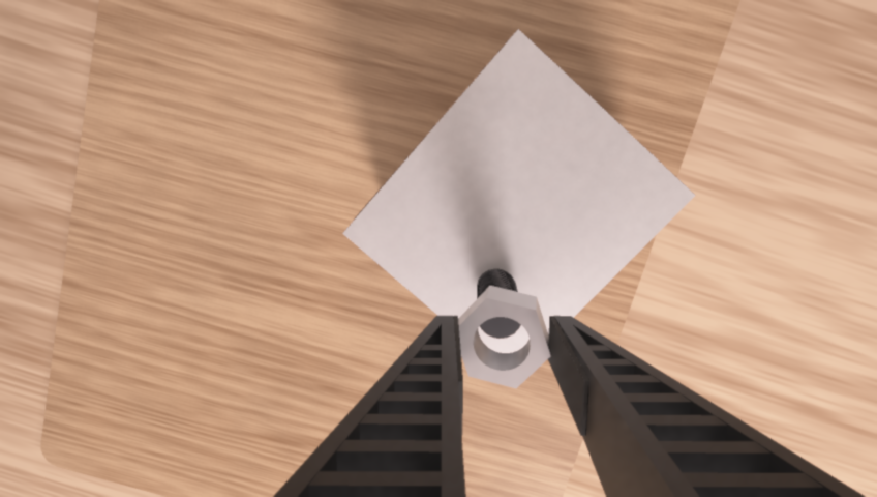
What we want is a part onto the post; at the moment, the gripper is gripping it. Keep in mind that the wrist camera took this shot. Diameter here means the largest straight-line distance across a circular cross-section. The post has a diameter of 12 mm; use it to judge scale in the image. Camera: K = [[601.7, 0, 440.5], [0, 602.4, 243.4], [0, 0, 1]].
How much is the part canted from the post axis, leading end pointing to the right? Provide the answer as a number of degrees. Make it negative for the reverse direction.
6
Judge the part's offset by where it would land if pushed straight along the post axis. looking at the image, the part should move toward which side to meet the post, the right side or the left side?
the left side
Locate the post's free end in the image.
(500, 317)
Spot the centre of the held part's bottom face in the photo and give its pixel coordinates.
(504, 328)
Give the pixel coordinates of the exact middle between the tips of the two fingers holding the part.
(503, 337)
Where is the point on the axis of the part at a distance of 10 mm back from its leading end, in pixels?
(501, 343)
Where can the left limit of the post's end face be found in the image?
(477, 320)
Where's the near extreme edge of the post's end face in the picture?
(497, 295)
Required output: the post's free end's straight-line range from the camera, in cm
15.4 cm
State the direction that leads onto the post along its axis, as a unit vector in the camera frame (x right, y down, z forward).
[0.06, -0.21, 0.98]
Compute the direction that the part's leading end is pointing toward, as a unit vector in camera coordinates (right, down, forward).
[0.17, -0.21, 0.96]
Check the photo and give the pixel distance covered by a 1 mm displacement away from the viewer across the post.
3.8
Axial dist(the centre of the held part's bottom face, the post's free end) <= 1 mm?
no
